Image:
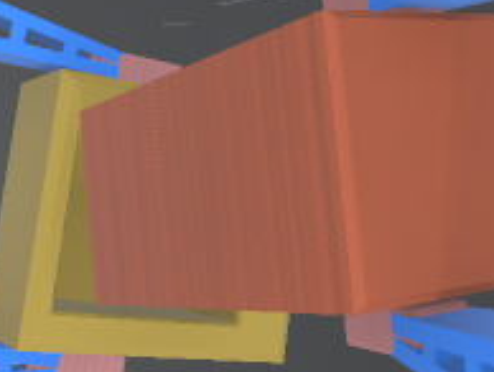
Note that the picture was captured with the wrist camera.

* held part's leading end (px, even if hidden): [176, 199]
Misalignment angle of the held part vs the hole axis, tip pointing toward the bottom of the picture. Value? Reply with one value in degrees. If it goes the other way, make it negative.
4.3
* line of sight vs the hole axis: 19.9°
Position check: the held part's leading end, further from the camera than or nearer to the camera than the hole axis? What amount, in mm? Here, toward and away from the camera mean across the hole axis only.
0.7 mm further
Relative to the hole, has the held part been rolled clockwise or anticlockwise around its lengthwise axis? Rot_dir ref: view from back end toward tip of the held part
anticlockwise
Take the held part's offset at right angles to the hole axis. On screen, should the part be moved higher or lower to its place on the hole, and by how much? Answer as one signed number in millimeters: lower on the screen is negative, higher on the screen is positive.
-5.0 mm
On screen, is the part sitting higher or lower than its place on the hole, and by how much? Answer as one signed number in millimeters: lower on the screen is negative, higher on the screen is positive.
+5.0 mm
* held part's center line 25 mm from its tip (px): [231, 189]
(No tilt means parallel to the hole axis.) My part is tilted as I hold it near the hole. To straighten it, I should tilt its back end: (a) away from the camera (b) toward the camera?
b
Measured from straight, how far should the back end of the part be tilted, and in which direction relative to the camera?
2.0°, toward the camera
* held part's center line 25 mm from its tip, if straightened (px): [226, 199]
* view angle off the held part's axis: 23.0°
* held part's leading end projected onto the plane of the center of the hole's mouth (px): [168, 198]
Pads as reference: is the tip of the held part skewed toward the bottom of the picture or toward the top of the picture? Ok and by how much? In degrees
4.0° down
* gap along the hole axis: 4.4 mm
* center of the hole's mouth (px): [163, 223]
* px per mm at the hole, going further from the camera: 4.8
